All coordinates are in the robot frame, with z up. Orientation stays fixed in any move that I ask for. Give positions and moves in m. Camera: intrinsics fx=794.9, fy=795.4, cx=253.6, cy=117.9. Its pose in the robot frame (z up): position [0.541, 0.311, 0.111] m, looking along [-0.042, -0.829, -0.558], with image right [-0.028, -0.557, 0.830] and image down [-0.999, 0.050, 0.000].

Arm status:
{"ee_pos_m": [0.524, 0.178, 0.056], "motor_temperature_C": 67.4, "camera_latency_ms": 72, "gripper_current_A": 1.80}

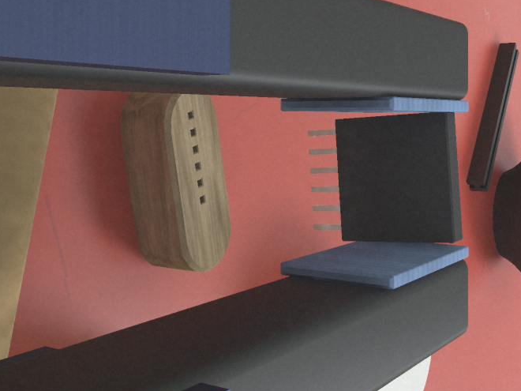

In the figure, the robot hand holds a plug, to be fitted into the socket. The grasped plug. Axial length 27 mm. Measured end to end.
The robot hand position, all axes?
[0.524, 0.178, 0.056]
